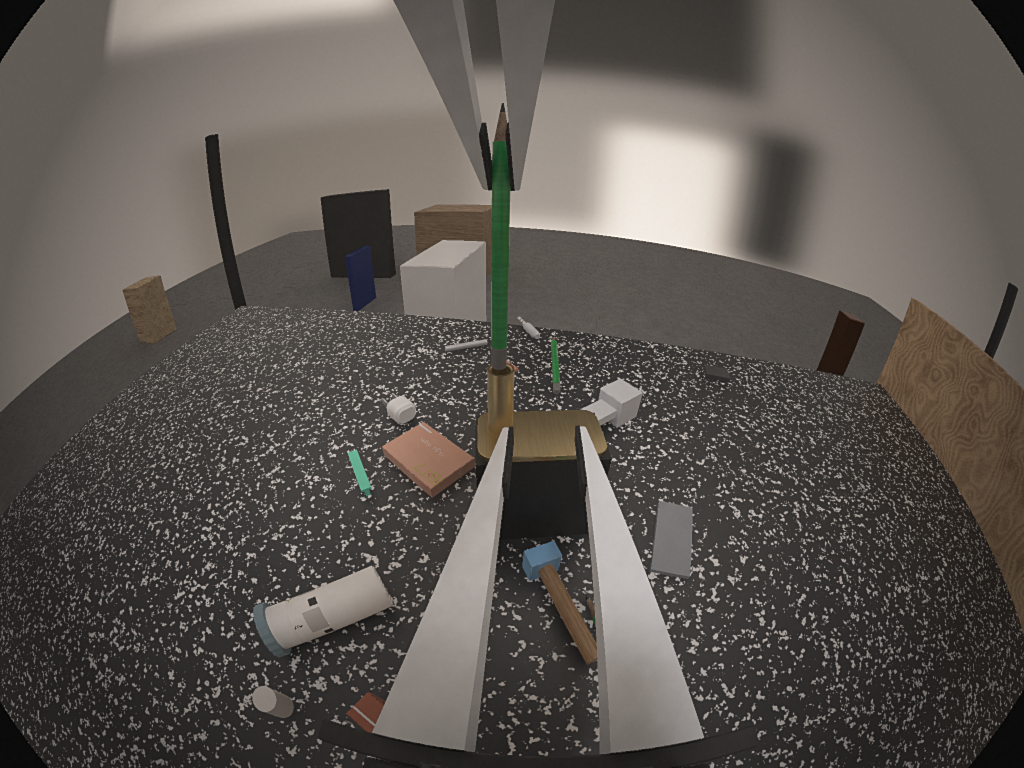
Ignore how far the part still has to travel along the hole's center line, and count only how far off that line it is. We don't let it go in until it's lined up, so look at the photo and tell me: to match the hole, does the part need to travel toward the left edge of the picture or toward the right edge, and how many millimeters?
Toward the right edge, 1 mm

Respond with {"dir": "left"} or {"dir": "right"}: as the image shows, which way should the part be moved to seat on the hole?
{"dir": "right"}

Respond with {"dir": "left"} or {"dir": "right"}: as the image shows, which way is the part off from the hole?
{"dir": "left"}
